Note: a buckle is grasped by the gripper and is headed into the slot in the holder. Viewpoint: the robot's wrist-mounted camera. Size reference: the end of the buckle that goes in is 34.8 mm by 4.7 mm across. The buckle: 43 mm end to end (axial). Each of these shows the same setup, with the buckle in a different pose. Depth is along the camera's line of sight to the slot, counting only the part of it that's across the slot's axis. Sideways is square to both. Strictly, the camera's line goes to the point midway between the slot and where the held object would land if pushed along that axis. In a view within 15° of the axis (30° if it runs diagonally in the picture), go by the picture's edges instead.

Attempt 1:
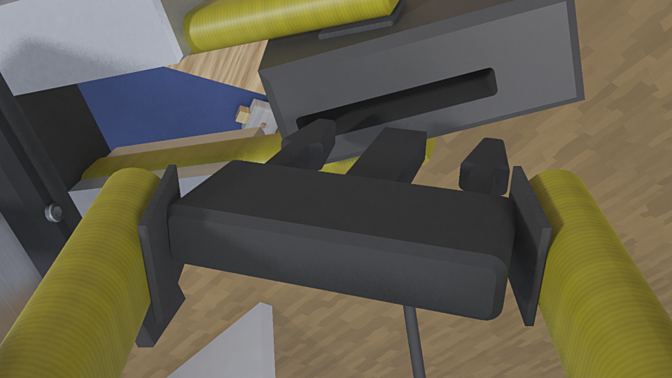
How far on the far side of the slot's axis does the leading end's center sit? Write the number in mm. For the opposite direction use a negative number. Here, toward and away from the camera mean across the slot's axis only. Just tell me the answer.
2.7

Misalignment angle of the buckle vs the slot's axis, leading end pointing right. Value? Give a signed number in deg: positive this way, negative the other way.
16

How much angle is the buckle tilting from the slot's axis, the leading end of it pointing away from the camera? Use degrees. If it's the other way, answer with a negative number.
10

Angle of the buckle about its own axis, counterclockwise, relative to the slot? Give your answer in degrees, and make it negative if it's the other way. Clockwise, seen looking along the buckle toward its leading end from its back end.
-16
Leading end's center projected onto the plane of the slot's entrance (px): [401, 119]
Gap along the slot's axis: 9.2 mm

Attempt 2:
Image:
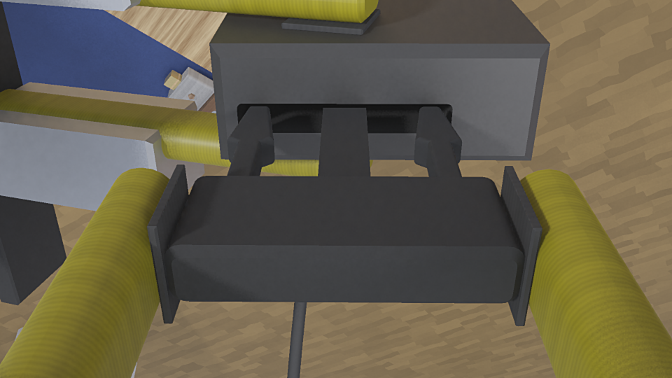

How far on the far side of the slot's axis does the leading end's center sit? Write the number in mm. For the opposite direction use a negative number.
0.0

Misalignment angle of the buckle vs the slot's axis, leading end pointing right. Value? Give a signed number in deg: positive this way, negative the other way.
0

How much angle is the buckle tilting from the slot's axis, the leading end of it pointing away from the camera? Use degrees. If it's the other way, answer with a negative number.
0

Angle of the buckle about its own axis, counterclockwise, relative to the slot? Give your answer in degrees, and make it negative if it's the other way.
0
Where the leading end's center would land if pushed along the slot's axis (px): [344, 118]
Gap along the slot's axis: 0.5 mm

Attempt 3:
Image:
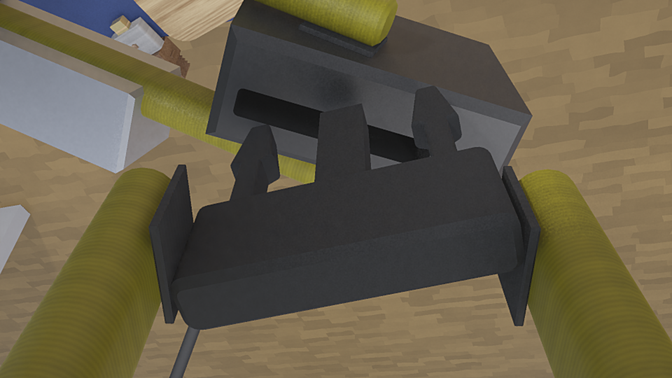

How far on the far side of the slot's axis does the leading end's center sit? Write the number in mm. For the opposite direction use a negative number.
-4.1

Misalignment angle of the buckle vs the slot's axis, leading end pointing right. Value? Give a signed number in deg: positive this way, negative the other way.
0

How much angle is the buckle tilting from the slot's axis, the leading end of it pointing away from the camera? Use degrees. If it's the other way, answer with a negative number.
0

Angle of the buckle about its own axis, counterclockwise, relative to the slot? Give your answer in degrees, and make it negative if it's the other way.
32
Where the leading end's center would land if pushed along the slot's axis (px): [344, 107]
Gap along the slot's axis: 5.0 mm

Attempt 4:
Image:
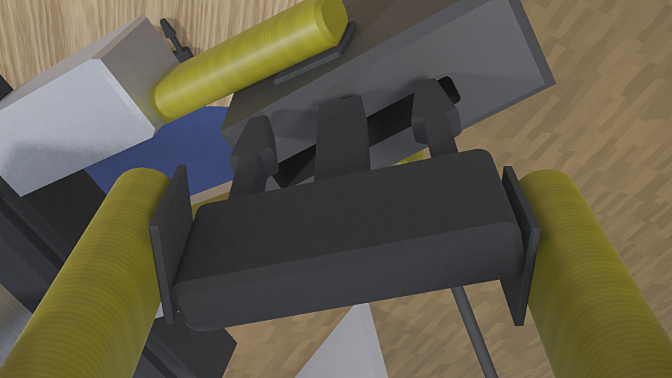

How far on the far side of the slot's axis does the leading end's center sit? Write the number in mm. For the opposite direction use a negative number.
-6.0

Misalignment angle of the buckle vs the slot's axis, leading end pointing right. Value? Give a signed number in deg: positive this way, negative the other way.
0

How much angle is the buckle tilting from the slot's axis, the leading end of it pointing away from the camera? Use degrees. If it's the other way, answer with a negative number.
-2

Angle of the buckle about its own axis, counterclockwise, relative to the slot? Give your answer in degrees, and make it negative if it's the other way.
-16
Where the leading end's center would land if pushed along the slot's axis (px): [343, 104]
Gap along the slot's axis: 2.9 mm

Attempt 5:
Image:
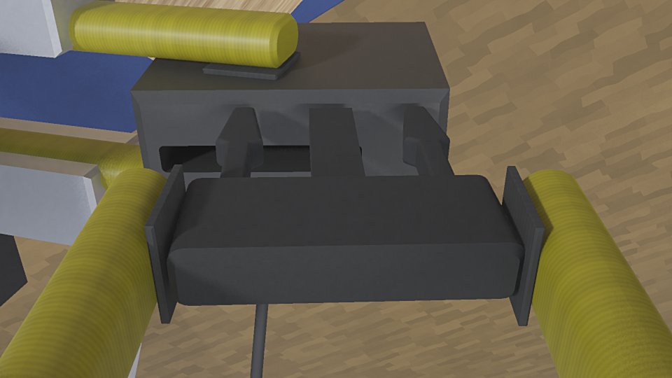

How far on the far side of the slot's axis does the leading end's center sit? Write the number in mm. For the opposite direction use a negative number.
-10.7

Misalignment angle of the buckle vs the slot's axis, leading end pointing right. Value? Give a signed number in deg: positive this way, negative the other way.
-4

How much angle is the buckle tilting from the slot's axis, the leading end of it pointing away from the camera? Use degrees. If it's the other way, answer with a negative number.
1

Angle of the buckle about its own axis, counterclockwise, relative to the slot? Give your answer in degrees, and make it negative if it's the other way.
-2
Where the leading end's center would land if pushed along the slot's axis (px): [330, 113]
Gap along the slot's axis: 3.0 mm

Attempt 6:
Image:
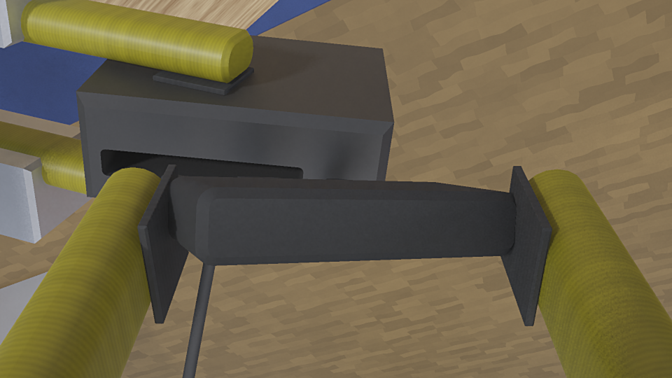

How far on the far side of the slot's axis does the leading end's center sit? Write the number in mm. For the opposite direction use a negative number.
-3.8

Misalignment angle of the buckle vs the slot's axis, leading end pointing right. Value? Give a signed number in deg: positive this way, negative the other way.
-16

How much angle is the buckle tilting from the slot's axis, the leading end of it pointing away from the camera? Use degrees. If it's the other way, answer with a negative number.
31

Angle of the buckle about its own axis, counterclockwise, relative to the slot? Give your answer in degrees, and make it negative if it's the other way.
-3
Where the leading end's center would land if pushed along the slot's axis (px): [261, 170]
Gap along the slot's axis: 7.2 mm

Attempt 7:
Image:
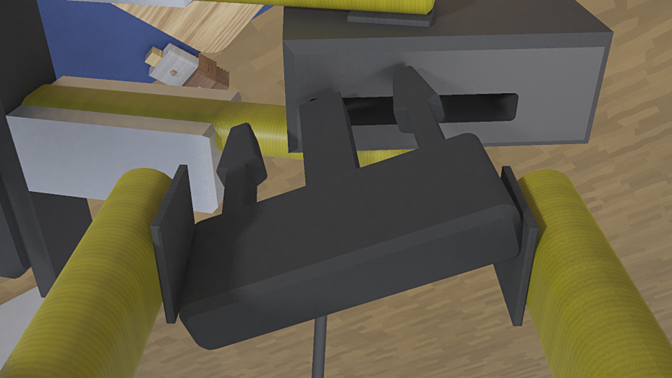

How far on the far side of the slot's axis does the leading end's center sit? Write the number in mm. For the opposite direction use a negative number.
-5.1

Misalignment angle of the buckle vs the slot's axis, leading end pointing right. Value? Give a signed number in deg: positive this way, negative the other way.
-1

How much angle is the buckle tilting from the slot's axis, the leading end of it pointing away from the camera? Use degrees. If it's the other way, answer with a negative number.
-1

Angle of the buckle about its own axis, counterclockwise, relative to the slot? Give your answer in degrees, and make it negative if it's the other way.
18
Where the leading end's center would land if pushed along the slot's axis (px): [323, 102]
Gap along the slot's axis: 2.6 mm

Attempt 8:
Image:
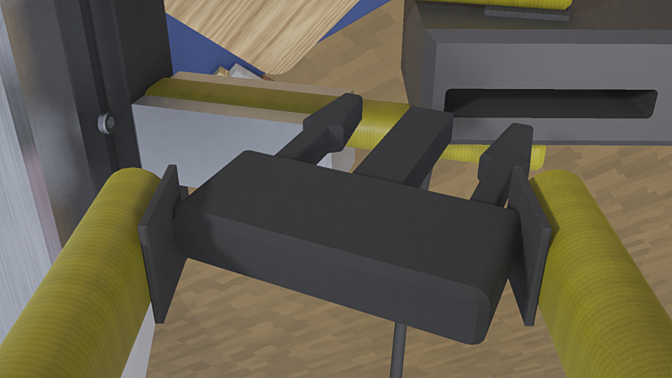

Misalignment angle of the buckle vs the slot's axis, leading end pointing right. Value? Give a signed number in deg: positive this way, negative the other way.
22

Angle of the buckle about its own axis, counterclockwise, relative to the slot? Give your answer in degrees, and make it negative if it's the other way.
0
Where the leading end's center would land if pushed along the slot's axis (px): [427, 105]
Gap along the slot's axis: 6.7 mm
